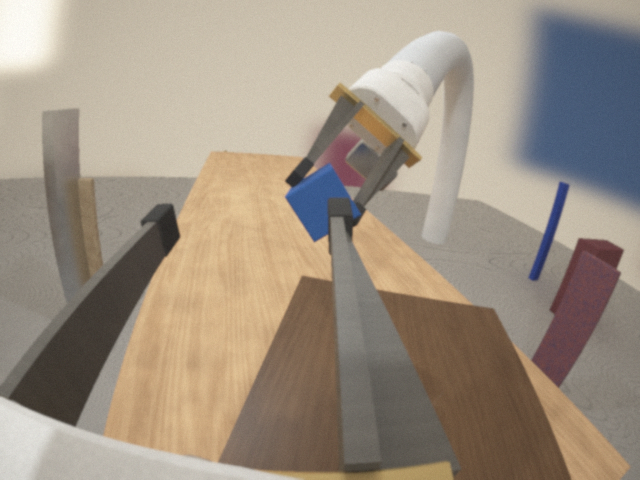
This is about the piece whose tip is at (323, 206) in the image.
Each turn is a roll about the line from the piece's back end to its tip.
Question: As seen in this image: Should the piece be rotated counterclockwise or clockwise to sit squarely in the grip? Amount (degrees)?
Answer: Counterclockwise, 17.7°
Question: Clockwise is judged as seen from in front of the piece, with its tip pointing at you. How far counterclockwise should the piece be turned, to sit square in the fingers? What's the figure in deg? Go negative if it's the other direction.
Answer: 17.7
